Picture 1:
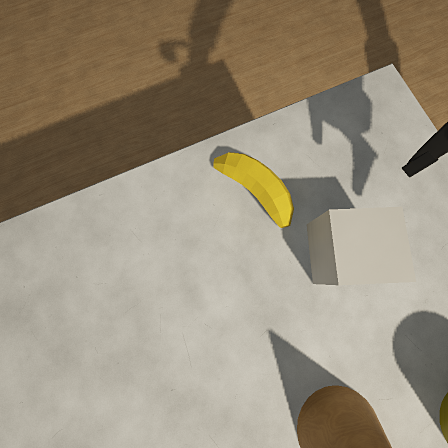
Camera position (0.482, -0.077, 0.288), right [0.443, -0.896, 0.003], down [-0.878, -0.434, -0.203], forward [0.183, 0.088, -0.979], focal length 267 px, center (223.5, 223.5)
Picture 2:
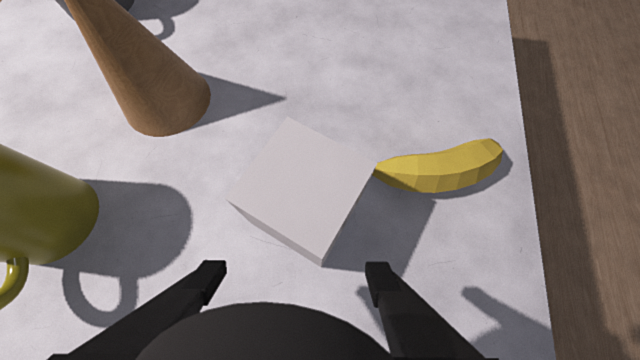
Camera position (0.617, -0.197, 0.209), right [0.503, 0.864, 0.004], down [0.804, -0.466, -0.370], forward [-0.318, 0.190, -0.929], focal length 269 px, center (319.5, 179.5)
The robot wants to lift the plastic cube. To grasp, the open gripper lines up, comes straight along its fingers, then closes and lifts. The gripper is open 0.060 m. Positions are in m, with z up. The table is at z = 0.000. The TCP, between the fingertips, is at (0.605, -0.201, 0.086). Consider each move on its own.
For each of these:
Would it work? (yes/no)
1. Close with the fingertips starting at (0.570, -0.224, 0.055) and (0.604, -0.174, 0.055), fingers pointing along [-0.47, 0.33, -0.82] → no
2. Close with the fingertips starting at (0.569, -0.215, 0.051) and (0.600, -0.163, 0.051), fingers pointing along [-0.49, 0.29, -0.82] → no
